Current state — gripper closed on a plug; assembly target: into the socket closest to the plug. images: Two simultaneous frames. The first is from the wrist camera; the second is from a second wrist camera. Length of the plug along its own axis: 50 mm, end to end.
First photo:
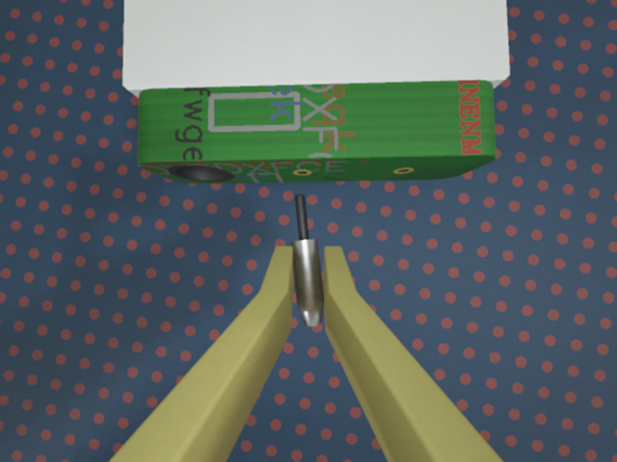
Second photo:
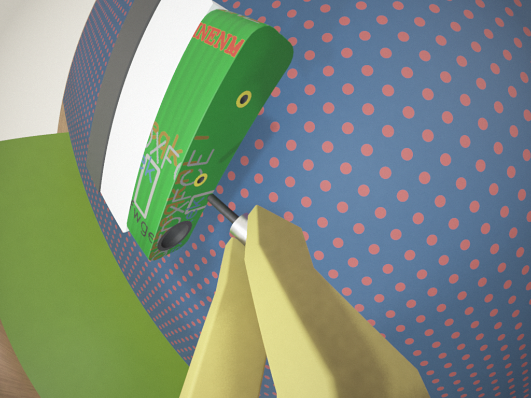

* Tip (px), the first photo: [299, 195]
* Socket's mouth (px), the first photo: [302, 172]
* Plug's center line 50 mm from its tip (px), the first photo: [312, 322]
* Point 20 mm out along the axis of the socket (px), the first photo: [302, 221]
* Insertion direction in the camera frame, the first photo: [-0.01, -1.00, 0.04]
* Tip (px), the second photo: [209, 196]
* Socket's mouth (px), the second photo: [200, 179]
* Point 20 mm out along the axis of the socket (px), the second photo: [229, 210]
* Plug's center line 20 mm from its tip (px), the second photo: [242, 226]
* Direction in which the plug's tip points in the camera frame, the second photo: [-0.75, -0.60, 0.29]
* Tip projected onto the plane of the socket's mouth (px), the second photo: [196, 182]
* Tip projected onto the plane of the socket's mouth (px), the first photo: [299, 171]
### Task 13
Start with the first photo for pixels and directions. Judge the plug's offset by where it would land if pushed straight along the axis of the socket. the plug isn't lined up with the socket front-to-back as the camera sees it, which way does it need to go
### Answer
back, away from the camera
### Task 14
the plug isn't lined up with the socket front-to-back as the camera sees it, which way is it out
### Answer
forward, toward the camera
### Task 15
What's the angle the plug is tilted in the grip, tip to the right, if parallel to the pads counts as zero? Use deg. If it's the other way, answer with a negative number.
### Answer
-6
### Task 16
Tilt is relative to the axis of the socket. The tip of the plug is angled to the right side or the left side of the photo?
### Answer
It is angled to the left side.
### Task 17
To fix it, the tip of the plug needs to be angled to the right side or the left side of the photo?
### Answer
It needs to be angled to the right side.
